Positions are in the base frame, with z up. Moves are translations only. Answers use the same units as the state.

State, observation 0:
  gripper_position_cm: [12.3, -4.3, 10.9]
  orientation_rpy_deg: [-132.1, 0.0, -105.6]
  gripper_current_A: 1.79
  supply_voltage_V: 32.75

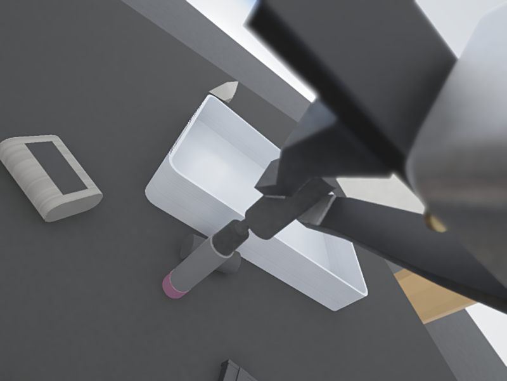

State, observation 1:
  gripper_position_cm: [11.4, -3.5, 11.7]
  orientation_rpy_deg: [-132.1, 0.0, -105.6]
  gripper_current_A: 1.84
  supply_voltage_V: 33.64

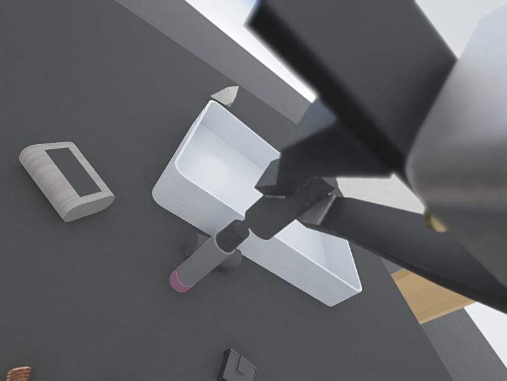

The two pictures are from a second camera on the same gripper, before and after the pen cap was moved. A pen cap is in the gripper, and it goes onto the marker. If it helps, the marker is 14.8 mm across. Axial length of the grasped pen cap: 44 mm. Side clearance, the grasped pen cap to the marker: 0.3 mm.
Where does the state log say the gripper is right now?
[11.4, -3.5, 11.7]
